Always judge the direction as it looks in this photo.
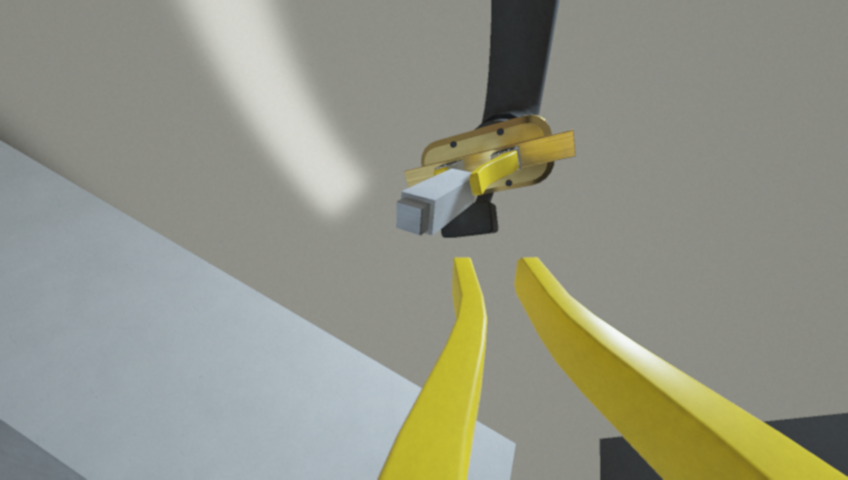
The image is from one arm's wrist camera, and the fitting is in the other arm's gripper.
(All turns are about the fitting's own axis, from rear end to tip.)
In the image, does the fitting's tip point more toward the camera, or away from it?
toward
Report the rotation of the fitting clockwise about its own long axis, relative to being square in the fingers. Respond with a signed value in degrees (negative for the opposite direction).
21
